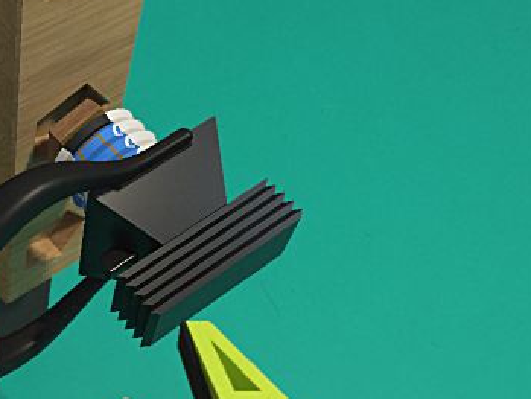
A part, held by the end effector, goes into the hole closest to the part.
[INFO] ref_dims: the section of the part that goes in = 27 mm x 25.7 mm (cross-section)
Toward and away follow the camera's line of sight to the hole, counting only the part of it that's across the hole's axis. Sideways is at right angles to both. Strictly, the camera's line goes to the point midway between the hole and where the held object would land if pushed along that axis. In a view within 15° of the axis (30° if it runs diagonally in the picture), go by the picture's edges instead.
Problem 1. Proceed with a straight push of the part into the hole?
No. Twist the part 2.3° clockwise, as seen from its rear end. Then push it straight in.
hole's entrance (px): (69, 125)
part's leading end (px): (74, 129)
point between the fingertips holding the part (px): (174, 187)
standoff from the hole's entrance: 3.0 mm
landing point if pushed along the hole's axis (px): (68, 123)
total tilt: 0.0°
